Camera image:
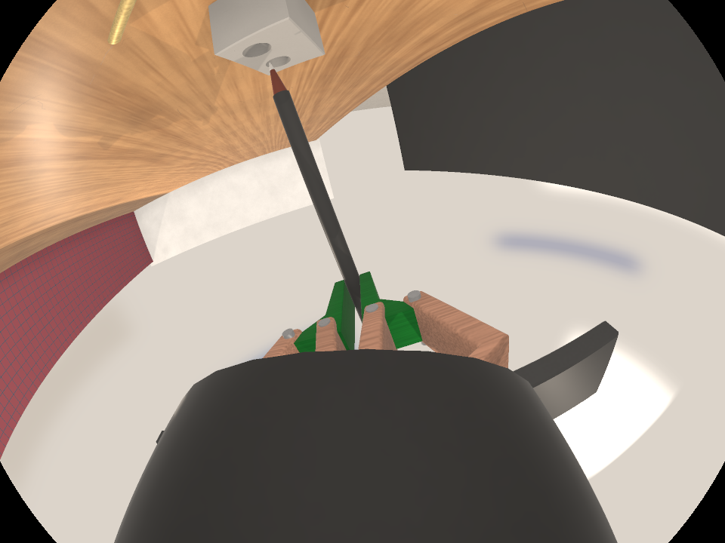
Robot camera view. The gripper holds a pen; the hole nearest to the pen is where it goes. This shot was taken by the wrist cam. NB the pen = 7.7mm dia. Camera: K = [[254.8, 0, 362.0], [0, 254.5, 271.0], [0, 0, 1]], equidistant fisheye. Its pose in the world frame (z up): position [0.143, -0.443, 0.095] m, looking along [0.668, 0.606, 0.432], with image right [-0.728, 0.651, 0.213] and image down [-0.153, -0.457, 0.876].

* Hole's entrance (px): [256, 50]
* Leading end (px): [269, 62]
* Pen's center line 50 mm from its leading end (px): [304, 155]
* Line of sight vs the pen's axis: 61°
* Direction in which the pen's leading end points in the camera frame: [-0.33, -0.87, -0.37]
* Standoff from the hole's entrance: 7.9 mm
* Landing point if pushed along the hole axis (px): [266, 49]
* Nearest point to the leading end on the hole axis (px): [259, 63]

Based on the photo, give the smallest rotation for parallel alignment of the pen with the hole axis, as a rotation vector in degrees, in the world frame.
[2, 7, 0]

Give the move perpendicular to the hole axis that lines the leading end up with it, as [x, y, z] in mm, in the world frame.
[0.6, -4.8, 0.0]

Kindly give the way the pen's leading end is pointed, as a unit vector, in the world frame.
[0.12, -0.04, -0.99]

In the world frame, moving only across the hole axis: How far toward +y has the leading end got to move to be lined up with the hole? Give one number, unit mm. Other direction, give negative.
-4.8

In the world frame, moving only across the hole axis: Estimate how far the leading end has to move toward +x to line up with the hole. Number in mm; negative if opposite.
0.6

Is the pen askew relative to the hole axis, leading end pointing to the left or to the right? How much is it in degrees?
Left, 6°

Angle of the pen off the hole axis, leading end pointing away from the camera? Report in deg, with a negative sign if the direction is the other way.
5

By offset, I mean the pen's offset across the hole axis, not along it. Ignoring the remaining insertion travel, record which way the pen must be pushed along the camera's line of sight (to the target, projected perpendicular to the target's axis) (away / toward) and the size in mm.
Toward, 2.0 mm

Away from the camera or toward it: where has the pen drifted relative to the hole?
Away from it
